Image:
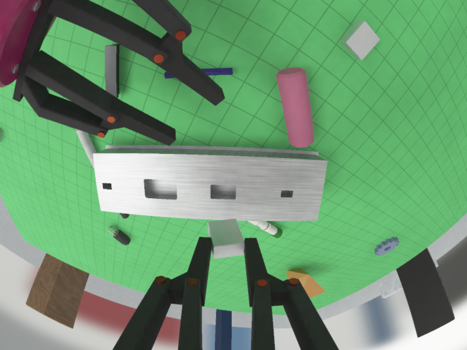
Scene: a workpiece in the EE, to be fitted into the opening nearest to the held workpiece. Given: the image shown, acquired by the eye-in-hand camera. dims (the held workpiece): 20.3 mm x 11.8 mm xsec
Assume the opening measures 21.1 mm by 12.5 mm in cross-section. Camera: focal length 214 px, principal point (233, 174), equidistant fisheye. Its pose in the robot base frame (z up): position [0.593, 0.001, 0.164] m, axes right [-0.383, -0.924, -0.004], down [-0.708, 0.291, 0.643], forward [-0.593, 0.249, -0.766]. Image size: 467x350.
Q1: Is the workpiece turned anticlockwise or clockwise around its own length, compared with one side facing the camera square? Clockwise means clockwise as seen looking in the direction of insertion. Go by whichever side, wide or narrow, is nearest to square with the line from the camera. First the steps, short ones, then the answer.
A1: Across its leading end, its midline runs from (208, 227) to (235, 224)
Square to the camera, that would run from (208, 229) to (234, 222)
So it's rolled about 13° clockwise
=> Clockwise
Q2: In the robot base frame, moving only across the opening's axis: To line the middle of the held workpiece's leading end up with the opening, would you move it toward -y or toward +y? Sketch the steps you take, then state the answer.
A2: Move to the right ≈ -1.1 mm, along [-0.46, -0.89, 0.02]
Move away from the viewer ≈ -14.8 mm, along [-0.80, 0.43, 0.41]
y: -1.1 × -0.89 + -14.8 × 0.43 = -5.4 mm
=> -y
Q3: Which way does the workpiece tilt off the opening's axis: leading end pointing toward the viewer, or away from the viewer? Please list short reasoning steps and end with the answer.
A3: Leading end at (221, 225)
20 mm back along its center line: (227, 245)
If it were straight, that would be at (220, 241)
The difference has a component of 4.5 px away from the viewer
At about 1.28 px/mm, that's 4.5 / 1.28 = 3.5 mm
Its tail end leans asin(3.5 / 20) = 10° that way, so its leading end points toward the viewer
=> Toward
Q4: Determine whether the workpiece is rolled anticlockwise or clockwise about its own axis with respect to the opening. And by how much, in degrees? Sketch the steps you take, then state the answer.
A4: Across its leading end, its midline runs from (208, 227) to (235, 224)
Matched to the opening, that would run from (208, 226) to (235, 224)
So it's rolled about 1° anticlockwise
=> Anticlockwise, 1°
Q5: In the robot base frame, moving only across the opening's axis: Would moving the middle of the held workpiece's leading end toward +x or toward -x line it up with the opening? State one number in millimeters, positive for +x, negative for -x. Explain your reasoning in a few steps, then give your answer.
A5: Move to the right ≈ -1.1 mm, along [-0.46, -0.89, 0.02]
Move away from the viewer ≈ -14.8 mm, along [-0.80, 0.43, 0.41]
x: -1.1 × -0.46 + -14.8 × -0.8 = 12.3 mm
=> 12.3
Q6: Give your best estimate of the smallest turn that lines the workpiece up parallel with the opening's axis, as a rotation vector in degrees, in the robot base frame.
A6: [-6, 15, 5]
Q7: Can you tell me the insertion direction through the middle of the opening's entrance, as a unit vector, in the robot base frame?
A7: [-0.37, 0.17, -0.91]
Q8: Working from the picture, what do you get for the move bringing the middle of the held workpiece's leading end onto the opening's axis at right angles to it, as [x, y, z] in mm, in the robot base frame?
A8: [12.4, -5.4, -6.1]
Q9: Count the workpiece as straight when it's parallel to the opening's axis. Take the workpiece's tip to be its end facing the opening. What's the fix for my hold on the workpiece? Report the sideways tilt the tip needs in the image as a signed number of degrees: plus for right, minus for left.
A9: 13°
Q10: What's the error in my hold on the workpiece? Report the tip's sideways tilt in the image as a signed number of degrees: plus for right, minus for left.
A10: -13°
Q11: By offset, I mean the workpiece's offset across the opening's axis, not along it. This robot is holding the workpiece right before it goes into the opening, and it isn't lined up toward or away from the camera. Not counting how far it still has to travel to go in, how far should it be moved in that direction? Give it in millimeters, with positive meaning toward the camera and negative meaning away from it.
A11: +14.8 mm
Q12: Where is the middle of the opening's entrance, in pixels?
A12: (223, 192)
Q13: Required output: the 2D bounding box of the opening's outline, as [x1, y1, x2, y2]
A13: [210, 184, 236, 199]
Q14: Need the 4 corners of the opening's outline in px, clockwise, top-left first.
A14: (210, 184), (236, 185), (235, 199), (210, 198)
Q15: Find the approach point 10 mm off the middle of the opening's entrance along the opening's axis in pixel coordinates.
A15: (222, 196)
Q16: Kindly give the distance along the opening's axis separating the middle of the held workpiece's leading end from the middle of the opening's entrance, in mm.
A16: 29.7 mm
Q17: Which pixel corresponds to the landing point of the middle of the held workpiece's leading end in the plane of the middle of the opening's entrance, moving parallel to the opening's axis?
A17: (223, 208)
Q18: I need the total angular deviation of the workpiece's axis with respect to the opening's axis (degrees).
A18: 16°
